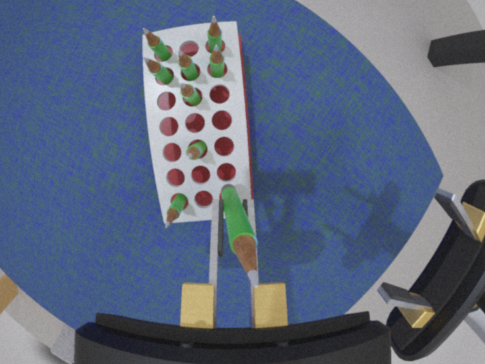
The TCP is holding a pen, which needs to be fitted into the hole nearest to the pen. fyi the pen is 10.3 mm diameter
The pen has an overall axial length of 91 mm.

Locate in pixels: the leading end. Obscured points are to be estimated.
[228, 190]
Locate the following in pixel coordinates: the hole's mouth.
[226, 172]
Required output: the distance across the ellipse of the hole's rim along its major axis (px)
20 px
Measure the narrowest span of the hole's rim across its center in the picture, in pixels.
19 px
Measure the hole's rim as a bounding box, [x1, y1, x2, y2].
[216, 162, 236, 182]
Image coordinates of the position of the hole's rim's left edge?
[216, 172]
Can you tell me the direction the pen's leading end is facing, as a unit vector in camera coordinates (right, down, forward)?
[-0.09, -0.32, 0.94]
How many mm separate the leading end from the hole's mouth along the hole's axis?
Unclear when looking along the axis: about 19 to 37 mm. A side view would settle it.
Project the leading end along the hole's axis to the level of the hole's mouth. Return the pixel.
[226, 180]
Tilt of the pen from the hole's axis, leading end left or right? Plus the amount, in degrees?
left, 2.7 degrees
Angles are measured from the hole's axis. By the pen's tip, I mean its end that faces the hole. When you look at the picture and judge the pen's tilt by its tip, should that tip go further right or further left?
The tip should go further right.
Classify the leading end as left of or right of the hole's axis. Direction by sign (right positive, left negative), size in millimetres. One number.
0
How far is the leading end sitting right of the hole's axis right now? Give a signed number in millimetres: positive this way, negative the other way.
0
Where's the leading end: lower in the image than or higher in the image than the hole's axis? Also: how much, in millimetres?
lower, 6 mm
